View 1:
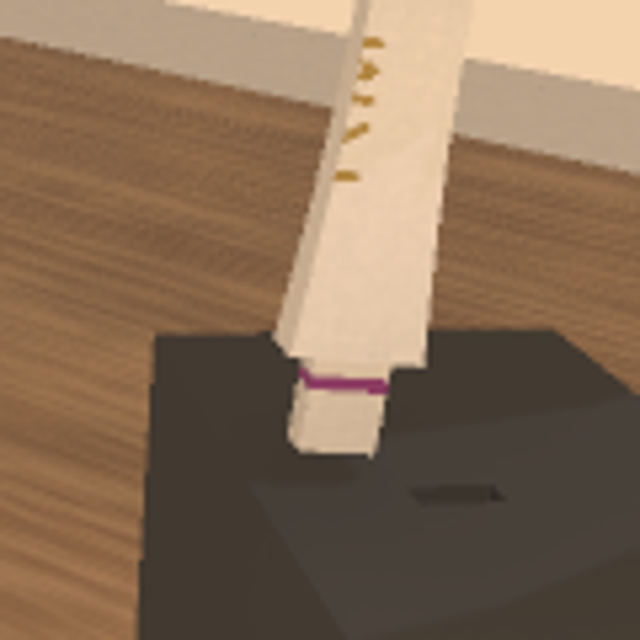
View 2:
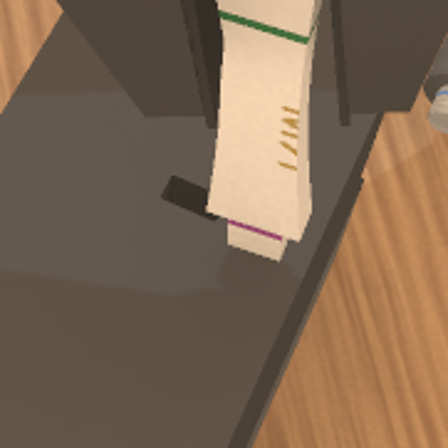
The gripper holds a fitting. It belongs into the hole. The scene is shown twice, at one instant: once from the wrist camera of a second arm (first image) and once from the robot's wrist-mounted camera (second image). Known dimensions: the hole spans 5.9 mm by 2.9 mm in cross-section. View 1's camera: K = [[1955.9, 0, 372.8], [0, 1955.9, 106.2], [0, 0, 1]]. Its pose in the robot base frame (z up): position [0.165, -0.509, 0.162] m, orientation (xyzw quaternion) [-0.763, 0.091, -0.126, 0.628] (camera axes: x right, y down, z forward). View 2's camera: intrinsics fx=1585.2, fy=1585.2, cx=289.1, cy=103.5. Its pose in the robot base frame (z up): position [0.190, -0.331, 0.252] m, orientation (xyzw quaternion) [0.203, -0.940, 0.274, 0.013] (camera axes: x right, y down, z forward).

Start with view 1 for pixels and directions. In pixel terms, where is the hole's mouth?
[457, 494]

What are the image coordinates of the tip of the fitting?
[330, 446]

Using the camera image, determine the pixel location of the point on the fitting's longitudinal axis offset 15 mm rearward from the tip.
[374, 218]

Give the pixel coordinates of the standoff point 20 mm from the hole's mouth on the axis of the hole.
[485, 186]

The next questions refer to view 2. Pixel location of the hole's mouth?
[193, 198]

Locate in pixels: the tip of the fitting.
[257, 243]

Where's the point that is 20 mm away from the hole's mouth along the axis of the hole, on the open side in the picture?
[213, 90]

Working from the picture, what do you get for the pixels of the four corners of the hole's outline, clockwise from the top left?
[172, 174], [227, 198], [215, 222], [159, 198]

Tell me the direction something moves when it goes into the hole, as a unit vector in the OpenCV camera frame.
[-0.14, 0.51, 0.85]

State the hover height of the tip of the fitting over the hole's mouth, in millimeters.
2

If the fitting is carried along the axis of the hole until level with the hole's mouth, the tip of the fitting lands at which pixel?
[254, 254]

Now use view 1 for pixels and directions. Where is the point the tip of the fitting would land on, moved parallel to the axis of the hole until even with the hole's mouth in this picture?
[328, 482]

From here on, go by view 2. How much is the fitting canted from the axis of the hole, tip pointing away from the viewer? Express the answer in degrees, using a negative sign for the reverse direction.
-2

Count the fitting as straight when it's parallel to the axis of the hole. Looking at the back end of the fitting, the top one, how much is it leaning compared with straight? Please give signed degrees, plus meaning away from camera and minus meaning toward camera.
+2°

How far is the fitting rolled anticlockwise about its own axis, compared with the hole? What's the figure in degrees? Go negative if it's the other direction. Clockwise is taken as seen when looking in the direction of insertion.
2

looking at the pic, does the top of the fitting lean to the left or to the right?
left

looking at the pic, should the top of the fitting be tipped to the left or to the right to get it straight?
right

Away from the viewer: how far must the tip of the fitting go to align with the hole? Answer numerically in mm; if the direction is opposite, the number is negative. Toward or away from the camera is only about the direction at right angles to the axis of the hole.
4

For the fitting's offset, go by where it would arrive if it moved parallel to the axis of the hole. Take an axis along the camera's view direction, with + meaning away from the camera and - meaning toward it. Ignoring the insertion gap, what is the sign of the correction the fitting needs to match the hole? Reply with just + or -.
+

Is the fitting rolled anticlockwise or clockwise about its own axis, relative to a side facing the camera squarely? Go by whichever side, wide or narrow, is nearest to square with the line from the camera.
clockwise

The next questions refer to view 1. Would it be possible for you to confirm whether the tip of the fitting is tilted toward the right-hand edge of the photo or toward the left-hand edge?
It is tilted toward the left-hand edge.

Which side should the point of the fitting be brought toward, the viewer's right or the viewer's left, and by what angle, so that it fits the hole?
The viewer's right, 6°
